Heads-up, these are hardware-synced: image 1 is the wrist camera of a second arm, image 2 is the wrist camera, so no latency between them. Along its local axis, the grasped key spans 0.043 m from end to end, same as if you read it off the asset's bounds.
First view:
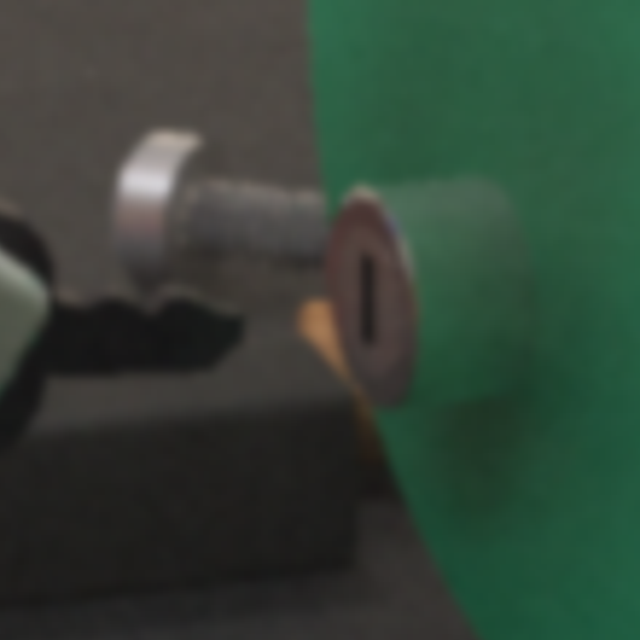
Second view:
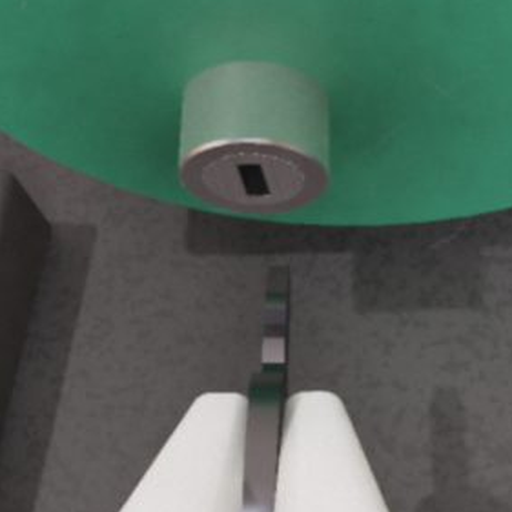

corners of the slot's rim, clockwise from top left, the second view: (236, 164), (260, 163), (270, 195), (247, 196)
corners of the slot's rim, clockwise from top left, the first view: (361, 250), (376, 260), (375, 351), (361, 341)
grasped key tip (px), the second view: (279, 270)
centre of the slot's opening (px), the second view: (253, 180)
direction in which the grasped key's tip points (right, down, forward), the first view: [0.87, -0.03, 0.49]
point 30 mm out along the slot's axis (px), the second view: (246, 376)
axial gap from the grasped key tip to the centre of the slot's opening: 14.9 mm
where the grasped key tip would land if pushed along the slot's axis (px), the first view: (386, 304)
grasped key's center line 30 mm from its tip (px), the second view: (269, 474)

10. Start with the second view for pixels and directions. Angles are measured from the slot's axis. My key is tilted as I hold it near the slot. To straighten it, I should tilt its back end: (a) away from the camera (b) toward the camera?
a
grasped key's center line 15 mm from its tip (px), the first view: (83, 328)
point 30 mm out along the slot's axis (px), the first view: (67, 340)
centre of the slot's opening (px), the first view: (368, 301)
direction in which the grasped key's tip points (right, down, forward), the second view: [-0.01, -0.90, 0.44]

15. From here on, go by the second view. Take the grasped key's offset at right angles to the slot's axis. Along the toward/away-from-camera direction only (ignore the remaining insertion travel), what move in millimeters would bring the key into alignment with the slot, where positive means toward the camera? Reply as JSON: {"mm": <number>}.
{"mm": -1.7}

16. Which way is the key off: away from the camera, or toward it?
toward
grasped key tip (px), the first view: (239, 323)
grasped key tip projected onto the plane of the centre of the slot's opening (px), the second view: (282, 175)

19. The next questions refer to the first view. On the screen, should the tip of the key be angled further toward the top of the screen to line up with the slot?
Yes

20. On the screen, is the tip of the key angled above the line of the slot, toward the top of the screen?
No
